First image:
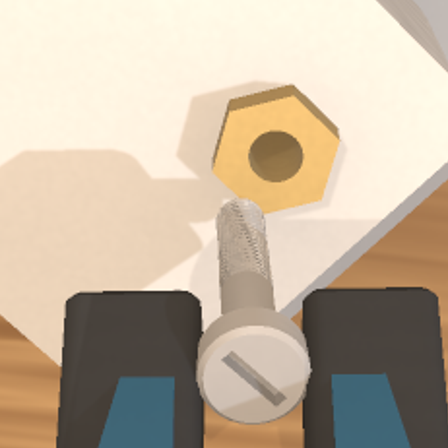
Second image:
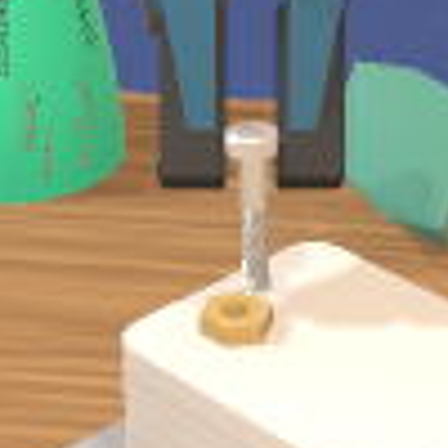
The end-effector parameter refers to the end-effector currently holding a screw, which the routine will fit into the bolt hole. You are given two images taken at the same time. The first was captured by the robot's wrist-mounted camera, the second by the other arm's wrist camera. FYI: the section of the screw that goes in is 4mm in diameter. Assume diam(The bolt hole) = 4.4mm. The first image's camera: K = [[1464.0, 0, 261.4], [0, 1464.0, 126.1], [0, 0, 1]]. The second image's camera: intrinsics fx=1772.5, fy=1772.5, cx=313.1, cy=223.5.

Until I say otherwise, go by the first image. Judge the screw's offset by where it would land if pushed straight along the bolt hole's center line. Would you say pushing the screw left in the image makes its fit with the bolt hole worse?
Yes
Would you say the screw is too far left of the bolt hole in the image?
Yes
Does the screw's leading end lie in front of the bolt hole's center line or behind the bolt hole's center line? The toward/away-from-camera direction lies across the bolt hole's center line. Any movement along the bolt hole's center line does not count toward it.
behind
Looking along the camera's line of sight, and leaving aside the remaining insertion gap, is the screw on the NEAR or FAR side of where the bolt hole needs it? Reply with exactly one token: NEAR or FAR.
FAR
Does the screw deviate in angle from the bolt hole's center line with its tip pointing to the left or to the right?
left
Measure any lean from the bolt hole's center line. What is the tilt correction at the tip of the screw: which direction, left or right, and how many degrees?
Right, 2°
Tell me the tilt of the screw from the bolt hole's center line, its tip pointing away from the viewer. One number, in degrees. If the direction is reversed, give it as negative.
-3
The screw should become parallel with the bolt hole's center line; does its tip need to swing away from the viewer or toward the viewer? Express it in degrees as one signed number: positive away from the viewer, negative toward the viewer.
3
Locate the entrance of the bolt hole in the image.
(275, 156)
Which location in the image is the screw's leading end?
(240, 219)
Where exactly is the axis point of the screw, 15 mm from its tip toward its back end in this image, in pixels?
(248, 309)
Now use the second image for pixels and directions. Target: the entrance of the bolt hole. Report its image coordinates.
(236, 309)
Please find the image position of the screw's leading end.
(256, 288)
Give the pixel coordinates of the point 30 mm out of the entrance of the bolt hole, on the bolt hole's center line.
(236, 116)
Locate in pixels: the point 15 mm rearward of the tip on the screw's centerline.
(253, 193)
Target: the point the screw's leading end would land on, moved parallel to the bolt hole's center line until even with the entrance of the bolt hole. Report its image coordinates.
(256, 290)
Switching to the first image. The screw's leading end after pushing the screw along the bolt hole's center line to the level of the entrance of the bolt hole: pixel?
(240, 218)
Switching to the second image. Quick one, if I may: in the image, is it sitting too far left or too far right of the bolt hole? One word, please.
right
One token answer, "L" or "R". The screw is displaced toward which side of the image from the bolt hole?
R
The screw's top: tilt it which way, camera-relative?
Toward the camera.
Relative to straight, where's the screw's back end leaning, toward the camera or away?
It's leaning away from the camera.
